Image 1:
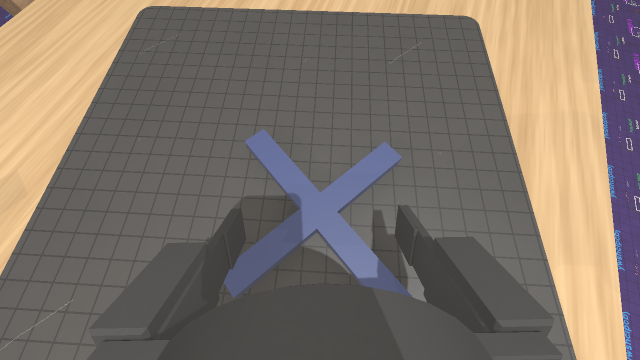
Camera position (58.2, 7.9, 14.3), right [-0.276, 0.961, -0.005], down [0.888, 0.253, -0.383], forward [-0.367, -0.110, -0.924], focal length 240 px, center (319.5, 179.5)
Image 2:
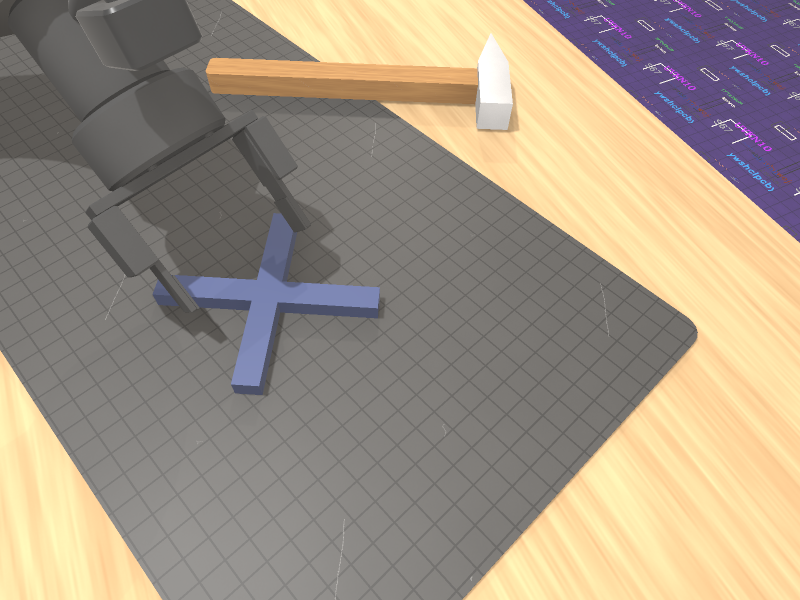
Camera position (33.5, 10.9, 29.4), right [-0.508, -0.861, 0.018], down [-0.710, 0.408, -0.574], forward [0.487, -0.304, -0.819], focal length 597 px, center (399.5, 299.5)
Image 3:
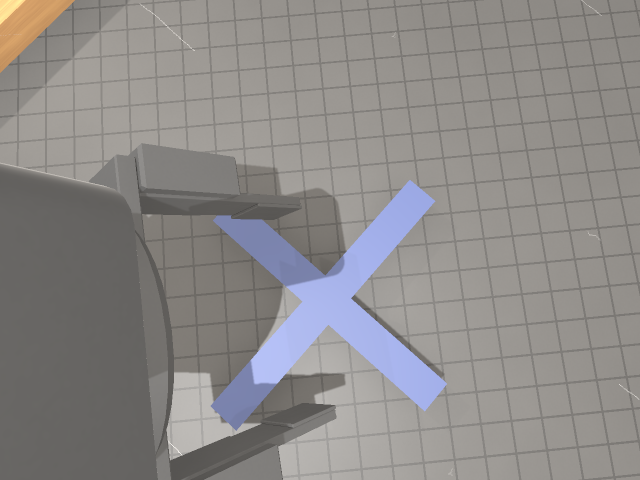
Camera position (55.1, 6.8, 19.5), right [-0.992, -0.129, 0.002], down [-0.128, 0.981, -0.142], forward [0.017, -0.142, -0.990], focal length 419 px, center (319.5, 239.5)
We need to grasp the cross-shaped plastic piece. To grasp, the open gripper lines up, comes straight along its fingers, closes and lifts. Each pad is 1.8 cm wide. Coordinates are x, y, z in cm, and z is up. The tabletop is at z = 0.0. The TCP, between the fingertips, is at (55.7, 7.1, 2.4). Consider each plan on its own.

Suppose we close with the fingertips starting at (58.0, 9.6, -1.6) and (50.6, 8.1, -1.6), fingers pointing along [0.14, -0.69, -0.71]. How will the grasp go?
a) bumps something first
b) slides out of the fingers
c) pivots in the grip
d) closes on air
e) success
a

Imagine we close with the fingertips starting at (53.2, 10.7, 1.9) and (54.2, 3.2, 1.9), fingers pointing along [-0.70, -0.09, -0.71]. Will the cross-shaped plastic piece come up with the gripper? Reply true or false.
false

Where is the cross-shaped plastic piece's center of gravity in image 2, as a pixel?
(268, 296)
